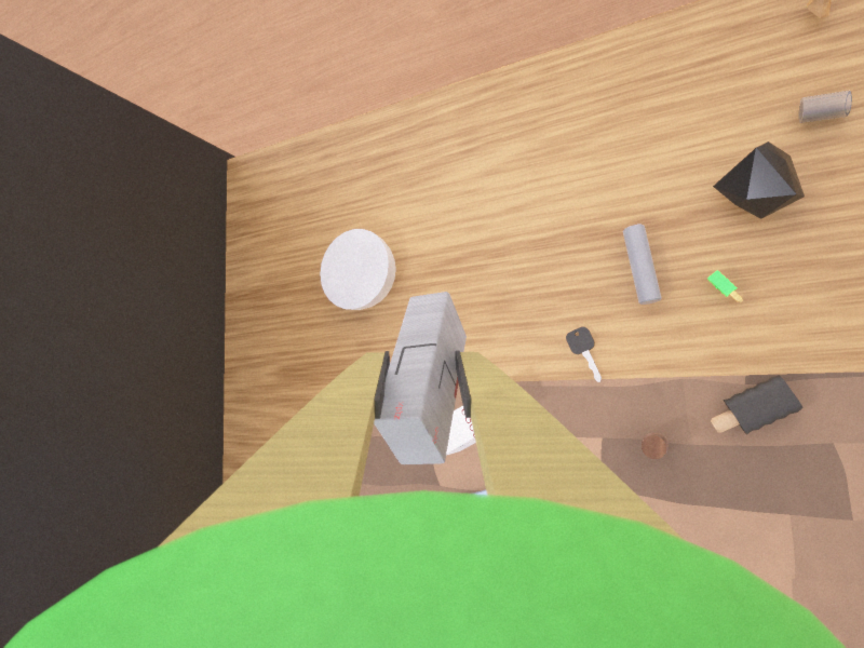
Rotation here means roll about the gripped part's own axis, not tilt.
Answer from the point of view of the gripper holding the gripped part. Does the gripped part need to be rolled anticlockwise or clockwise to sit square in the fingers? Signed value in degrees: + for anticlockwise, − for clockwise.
-19
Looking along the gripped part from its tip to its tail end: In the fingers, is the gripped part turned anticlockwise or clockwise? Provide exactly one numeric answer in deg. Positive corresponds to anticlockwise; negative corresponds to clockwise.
-19
